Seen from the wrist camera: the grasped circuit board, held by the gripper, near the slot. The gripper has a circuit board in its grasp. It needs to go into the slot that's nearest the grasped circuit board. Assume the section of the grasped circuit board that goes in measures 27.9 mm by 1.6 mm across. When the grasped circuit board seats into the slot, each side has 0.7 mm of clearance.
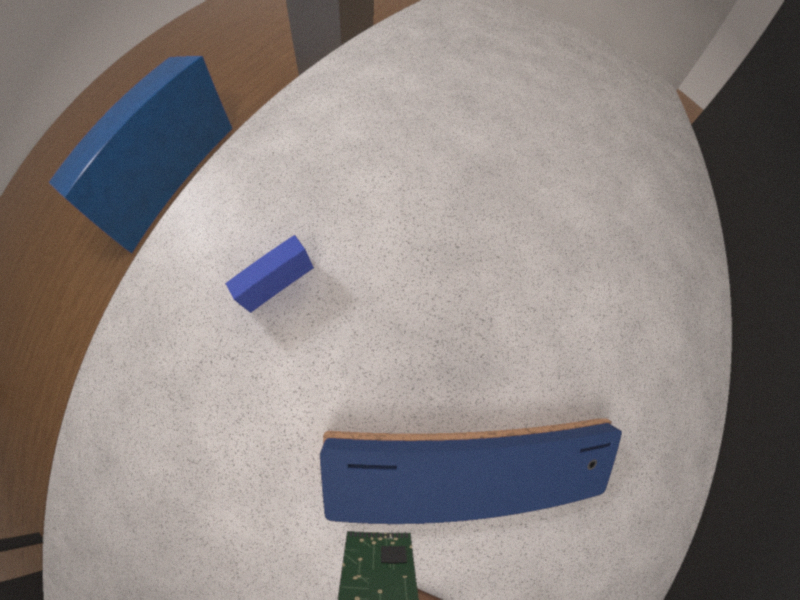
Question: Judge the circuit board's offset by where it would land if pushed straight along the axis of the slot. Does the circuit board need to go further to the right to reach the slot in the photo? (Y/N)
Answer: N

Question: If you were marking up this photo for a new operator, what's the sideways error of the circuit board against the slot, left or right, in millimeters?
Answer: Right, 4.5 mm

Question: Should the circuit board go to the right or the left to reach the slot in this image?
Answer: The left
